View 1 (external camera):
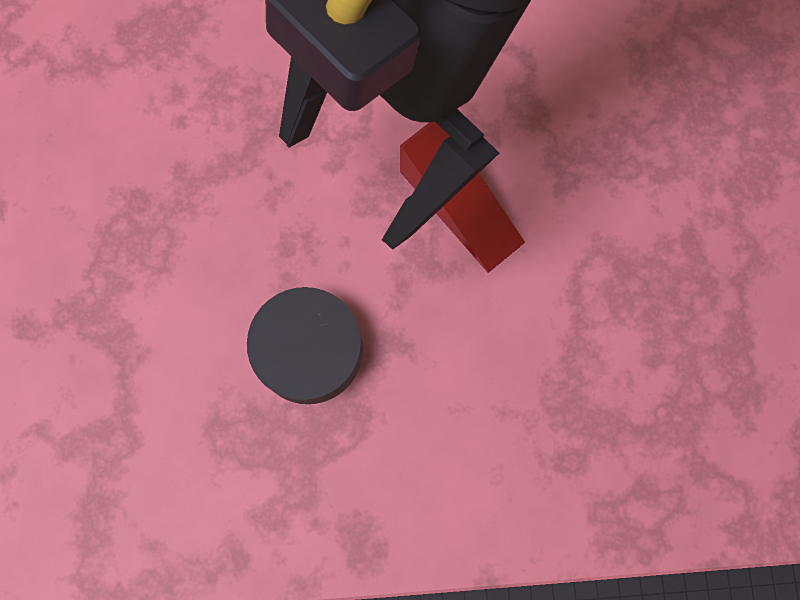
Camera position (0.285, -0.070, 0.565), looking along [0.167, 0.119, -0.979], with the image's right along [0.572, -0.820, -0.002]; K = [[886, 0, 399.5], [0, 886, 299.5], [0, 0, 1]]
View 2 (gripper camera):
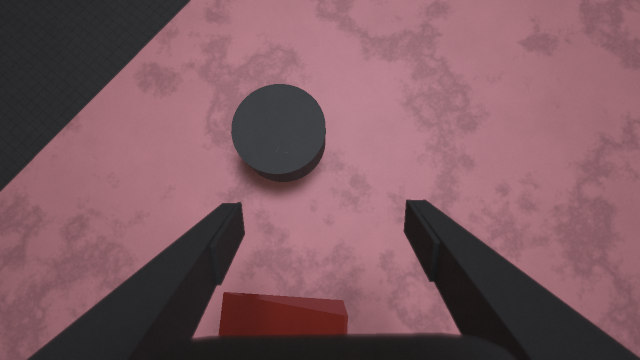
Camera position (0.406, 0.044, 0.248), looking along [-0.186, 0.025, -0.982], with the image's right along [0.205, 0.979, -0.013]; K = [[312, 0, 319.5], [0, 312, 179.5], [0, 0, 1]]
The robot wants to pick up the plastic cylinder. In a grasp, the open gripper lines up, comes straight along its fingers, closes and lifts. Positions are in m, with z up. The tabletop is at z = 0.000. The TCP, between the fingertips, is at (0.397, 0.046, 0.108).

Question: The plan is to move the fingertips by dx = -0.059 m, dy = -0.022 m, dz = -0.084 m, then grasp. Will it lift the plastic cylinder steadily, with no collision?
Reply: Yes
